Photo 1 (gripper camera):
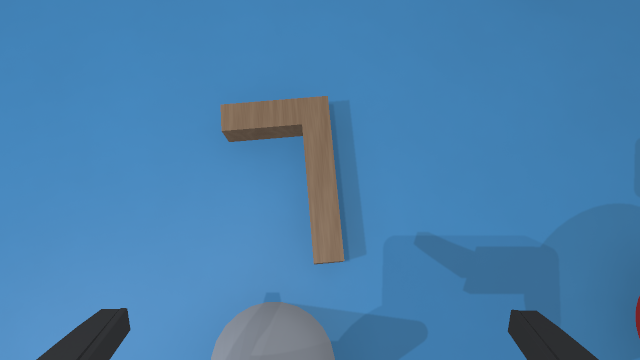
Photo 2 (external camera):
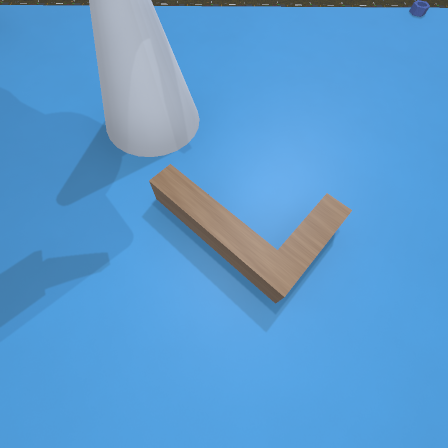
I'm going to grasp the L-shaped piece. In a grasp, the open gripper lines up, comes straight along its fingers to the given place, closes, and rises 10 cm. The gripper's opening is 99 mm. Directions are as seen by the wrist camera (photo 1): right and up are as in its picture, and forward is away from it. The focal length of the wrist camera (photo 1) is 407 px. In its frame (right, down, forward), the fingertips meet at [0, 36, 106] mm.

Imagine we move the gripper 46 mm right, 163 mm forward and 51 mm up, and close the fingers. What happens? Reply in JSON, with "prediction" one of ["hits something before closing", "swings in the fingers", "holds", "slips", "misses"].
{"prediction": "hits something before closing"}

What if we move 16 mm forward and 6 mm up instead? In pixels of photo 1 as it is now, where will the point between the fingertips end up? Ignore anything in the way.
[319, 279]

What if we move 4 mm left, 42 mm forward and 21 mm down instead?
[309, 336]

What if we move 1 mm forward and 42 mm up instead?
[319, 158]

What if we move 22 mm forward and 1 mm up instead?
[319, 291]

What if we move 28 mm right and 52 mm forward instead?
[391, 273]

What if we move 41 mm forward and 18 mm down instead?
[319, 329]

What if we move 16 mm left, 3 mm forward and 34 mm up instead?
[261, 189]

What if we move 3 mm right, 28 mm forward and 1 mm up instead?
[327, 285]
